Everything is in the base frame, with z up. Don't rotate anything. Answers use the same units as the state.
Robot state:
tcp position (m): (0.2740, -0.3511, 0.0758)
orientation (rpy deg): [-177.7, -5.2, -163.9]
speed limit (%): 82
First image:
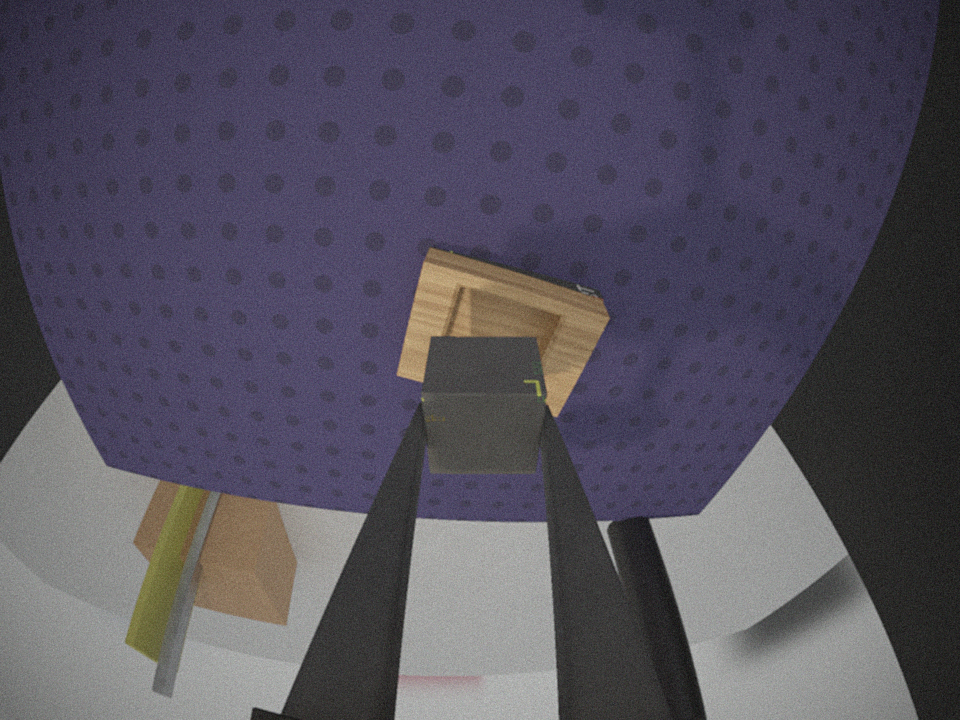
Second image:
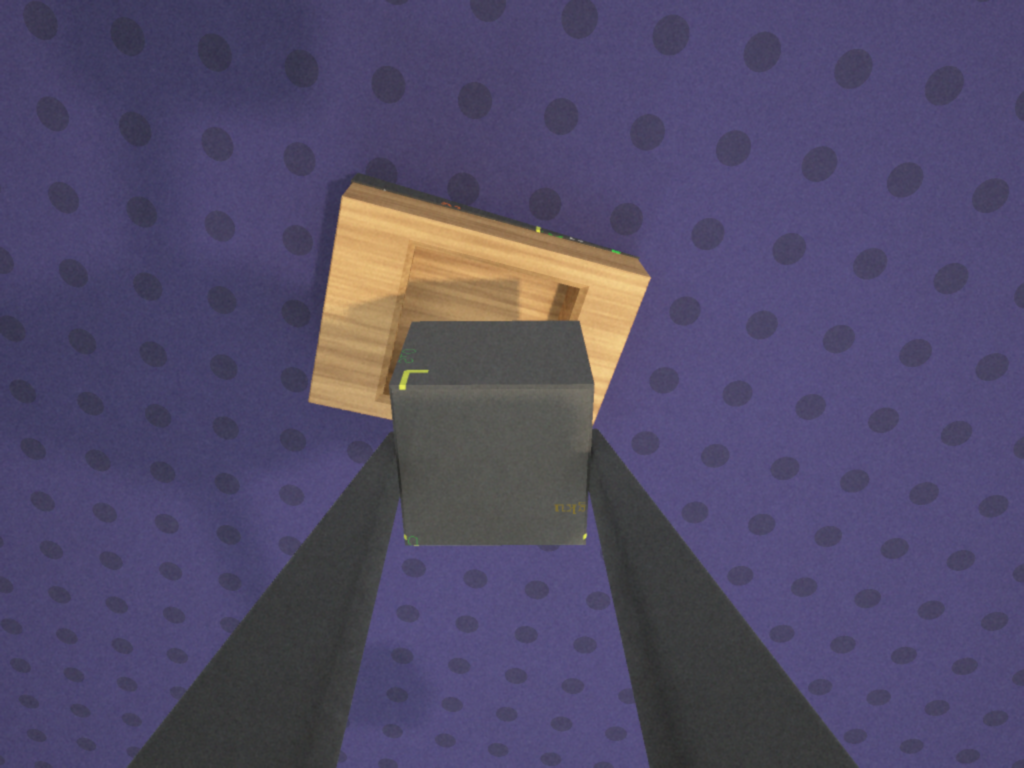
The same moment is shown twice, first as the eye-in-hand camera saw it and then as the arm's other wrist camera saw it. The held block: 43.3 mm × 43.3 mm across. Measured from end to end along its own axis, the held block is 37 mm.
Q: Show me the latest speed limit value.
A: 82%
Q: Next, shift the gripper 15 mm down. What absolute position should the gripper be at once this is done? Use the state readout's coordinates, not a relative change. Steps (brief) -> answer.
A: Now at (0.2740, -0.3511, 0.0758)
Move by (0.0000, 0.0000, -0.0150)
x: 0.2740 + 0.0000 = 0.2740
y: -0.3511 + 0.0000 = -0.3511
z: 0.0758 - 0.0150 = 0.0608
Answer: (0.2740, -0.3511, 0.0608)
